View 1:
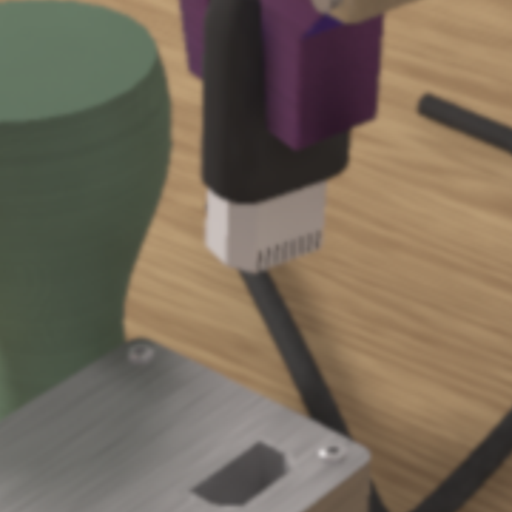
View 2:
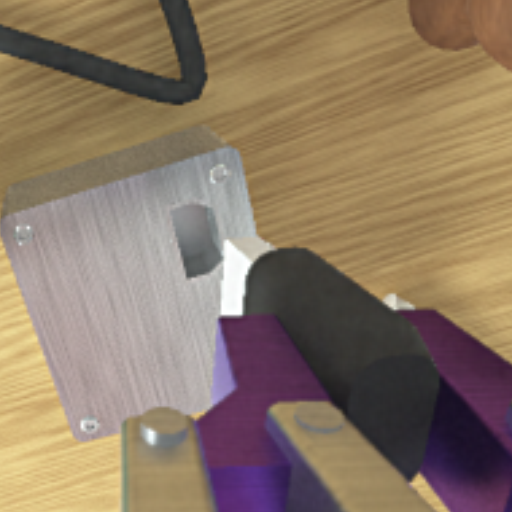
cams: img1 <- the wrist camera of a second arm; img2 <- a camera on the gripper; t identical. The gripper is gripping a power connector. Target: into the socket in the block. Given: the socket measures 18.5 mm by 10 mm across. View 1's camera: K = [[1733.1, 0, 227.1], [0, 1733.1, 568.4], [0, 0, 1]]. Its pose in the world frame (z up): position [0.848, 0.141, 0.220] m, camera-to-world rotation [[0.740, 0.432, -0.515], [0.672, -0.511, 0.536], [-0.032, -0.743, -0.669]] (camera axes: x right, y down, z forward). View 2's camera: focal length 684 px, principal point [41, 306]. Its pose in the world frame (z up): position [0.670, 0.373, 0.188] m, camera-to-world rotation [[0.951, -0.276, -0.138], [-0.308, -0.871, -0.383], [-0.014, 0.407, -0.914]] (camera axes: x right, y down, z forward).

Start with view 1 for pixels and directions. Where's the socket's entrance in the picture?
[245, 477]
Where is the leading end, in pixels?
[271, 246]
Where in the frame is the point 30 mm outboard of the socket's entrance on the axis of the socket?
[241, 332]
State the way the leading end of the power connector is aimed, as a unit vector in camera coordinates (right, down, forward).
[-0.03, 0.70, 0.72]
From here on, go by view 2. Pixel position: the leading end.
[248, 285]
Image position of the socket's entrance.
[198, 239]
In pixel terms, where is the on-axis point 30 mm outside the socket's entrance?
[227, 287]
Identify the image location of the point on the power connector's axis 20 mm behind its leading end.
[295, 333]
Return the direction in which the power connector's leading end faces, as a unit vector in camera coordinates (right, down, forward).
[-0.07, -0.39, 0.92]
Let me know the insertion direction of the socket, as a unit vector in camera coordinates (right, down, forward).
[0.01, -0.41, 0.91]
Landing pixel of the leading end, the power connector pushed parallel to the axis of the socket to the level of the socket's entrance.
[199, 215]
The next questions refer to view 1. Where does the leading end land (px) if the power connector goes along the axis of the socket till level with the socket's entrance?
[274, 464]
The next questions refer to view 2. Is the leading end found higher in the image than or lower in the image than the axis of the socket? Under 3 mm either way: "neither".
Higher
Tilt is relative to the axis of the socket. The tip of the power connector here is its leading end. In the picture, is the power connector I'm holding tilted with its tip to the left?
Yes
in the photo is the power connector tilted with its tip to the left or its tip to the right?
left
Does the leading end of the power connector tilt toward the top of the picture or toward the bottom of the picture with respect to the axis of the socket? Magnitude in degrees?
Down, 1°
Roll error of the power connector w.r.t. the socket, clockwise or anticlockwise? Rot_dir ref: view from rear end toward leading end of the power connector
Clockwise
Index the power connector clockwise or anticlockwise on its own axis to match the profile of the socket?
Anticlockwise
